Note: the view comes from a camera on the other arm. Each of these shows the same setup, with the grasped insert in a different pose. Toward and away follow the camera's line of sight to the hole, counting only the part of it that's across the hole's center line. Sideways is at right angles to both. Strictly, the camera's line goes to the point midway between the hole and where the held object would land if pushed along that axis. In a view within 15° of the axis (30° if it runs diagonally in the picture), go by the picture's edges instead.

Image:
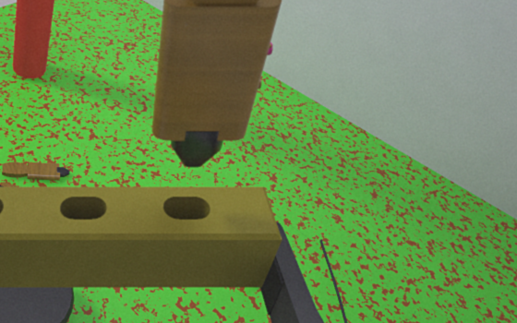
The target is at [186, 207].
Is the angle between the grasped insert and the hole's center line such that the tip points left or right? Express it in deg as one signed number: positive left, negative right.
0
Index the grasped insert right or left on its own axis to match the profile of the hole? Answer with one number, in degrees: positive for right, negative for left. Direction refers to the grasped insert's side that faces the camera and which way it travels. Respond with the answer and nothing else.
0
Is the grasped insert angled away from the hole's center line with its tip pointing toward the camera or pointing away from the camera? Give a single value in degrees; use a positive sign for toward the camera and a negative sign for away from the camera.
0
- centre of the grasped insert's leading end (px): [192, 162]
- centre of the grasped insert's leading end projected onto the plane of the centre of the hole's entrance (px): [186, 199]

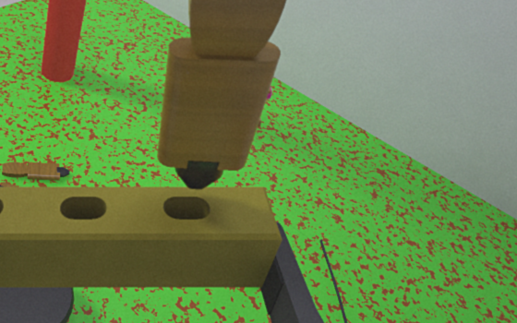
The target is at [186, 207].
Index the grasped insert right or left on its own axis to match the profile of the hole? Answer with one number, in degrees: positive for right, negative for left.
+4
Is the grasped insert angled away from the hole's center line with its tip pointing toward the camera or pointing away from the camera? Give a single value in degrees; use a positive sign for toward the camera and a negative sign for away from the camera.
-4
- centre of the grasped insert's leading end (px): [195, 184]
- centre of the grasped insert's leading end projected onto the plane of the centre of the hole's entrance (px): [193, 194]

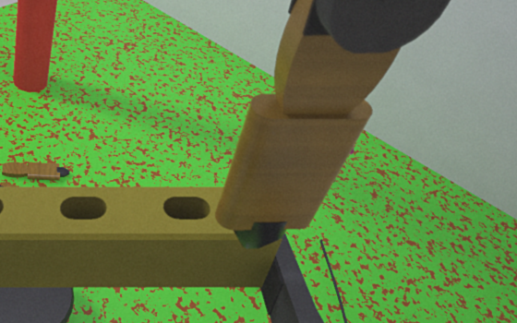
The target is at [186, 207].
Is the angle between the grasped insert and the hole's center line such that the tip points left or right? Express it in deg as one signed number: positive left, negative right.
+2
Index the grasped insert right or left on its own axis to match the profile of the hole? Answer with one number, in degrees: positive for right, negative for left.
-2
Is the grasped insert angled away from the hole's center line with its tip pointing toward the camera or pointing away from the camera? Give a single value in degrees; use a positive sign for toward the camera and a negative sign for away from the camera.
-1
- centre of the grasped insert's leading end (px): [251, 243]
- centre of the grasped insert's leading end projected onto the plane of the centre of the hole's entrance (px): [249, 246]
